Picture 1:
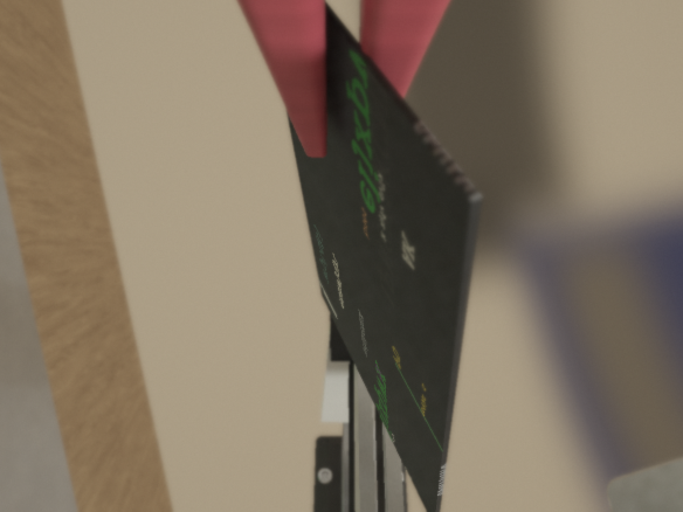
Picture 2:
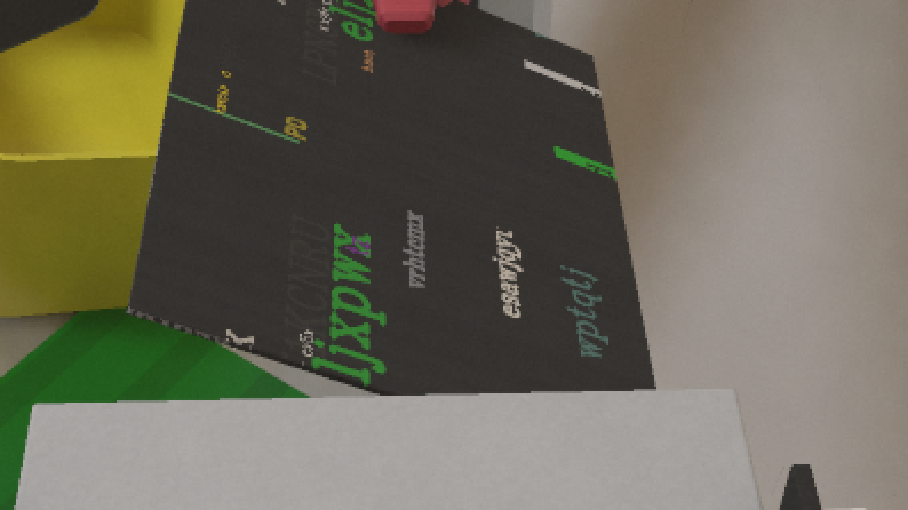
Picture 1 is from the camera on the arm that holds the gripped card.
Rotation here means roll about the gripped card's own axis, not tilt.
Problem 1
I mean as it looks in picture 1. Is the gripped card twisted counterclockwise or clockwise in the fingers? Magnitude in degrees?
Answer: counterclockwise, 23 degrees

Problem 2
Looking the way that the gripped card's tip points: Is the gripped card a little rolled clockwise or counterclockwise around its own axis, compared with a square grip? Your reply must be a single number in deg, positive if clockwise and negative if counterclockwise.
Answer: -23

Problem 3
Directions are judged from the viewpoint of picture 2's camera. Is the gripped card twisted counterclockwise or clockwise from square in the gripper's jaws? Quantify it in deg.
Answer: clockwise, 23 degrees
